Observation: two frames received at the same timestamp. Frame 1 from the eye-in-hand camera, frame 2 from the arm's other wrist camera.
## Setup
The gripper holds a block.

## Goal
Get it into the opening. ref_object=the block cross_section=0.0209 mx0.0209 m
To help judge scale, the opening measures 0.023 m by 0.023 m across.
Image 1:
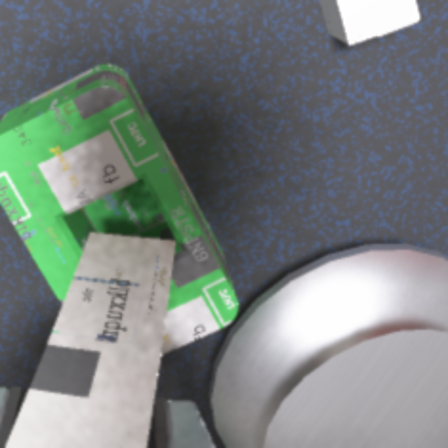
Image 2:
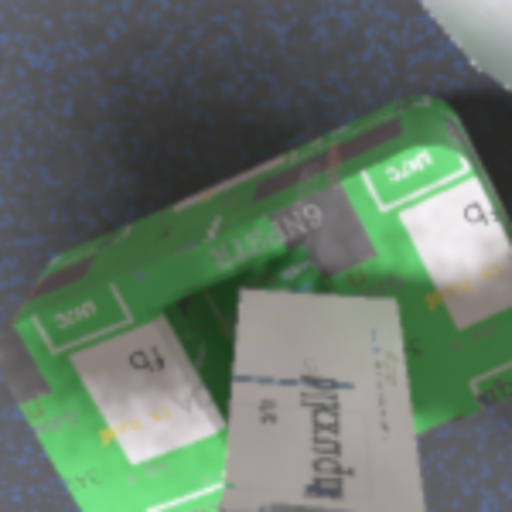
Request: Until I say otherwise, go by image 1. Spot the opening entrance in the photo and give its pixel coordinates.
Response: (122, 236)

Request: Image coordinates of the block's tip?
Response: (129, 271)

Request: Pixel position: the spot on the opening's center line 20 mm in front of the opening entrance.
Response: (121, 270)

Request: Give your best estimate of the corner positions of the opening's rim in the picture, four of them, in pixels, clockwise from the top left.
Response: (61, 218), (142, 180), (182, 252), (103, 289)

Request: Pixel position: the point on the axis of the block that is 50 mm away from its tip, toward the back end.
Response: (99, 392)

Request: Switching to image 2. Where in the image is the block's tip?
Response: (311, 357)

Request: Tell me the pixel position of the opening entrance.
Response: (266, 346)

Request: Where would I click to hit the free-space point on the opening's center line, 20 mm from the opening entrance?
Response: (255, 407)

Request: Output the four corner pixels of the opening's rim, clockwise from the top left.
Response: (158, 310), (302, 248), (373, 379), (230, 438)

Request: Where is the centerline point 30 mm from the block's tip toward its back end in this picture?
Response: (312, 483)

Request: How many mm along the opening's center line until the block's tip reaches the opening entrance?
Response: 7 mm

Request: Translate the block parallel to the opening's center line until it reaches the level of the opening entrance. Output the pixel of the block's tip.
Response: (313, 336)

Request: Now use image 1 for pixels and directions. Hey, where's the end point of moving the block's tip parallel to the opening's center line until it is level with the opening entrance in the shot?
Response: (129, 259)

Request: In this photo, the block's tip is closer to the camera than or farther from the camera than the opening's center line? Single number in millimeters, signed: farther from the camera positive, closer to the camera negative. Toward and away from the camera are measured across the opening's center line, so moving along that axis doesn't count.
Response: 7

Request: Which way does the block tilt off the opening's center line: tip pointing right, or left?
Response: right

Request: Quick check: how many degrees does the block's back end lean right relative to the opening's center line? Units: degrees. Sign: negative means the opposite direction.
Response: -6

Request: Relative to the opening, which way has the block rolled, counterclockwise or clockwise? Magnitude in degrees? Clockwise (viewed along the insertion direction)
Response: clockwise, 32°

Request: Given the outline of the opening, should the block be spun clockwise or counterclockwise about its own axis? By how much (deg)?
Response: counterclockwise, 32°

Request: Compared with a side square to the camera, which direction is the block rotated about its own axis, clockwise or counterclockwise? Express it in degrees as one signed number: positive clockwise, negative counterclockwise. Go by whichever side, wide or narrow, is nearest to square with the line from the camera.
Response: -6

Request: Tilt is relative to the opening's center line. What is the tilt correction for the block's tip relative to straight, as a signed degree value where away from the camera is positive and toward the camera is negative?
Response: +3°

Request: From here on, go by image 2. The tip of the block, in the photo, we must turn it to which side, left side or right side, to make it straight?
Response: right

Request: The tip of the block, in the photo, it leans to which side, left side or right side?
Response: left
